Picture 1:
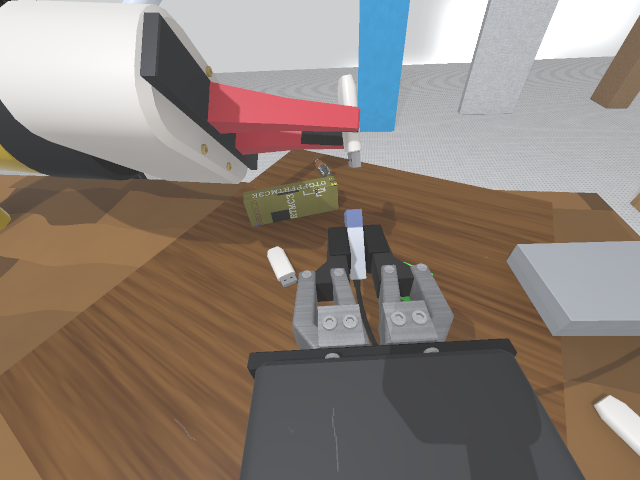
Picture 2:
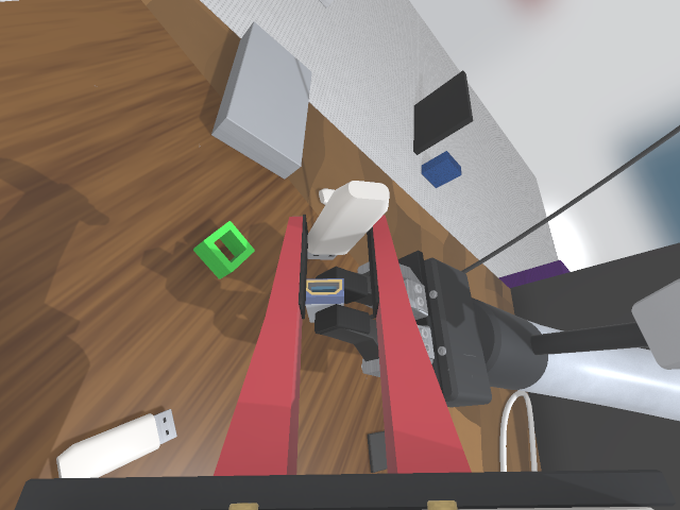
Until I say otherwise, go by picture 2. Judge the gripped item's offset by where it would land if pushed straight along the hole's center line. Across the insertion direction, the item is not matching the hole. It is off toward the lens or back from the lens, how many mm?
Back from the lens, 3.0 mm.
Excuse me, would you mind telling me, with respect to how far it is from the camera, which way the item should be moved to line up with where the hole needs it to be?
Nearer the camera
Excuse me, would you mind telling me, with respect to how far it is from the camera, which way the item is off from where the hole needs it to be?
Too far from the camera
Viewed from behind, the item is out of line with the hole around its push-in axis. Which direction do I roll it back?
Clockwise
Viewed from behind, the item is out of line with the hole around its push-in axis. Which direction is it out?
Counterclockwise
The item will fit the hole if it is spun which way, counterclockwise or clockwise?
clockwise
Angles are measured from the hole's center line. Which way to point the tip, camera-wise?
Toward the camera.
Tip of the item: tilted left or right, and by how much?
Left by 19°
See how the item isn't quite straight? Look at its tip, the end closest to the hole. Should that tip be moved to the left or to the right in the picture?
Right
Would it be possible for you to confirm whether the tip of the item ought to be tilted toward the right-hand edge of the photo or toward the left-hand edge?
It ought to be tilted toward the right-hand edge.
